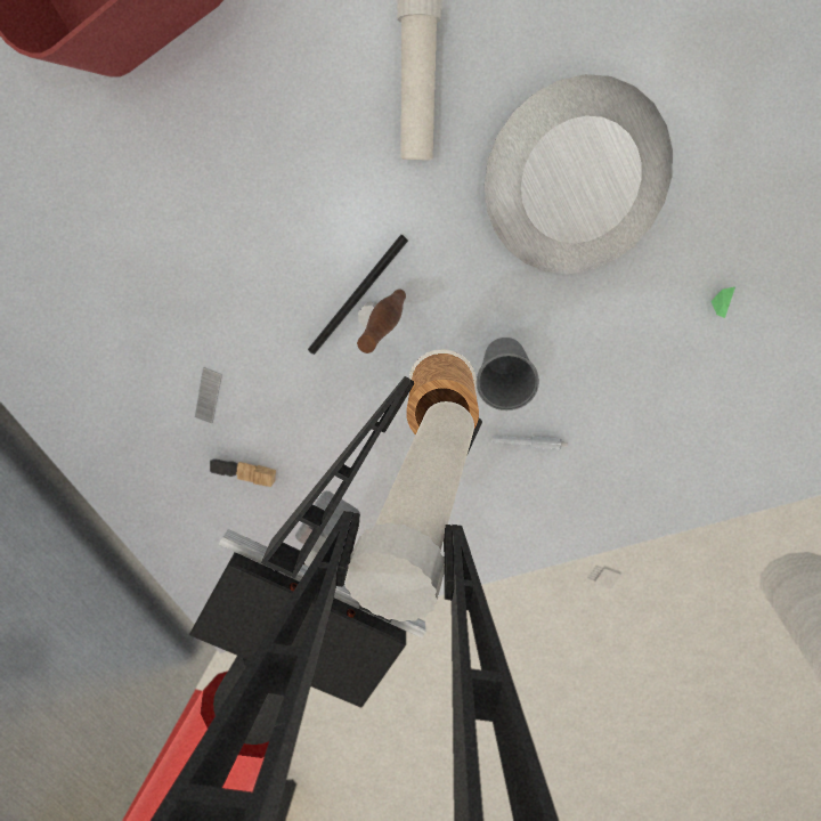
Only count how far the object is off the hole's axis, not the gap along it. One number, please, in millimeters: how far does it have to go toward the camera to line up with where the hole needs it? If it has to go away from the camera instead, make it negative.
+1 mm
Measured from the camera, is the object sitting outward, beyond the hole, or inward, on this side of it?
Outward
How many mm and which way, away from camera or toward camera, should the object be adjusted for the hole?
1 mm toward the camera.
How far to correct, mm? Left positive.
3 mm
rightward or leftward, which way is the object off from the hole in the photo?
rightward
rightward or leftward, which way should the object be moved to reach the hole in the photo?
leftward
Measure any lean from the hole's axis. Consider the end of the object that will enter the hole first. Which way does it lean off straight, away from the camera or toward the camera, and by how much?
Toward the camera, 8°
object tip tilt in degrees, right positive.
12
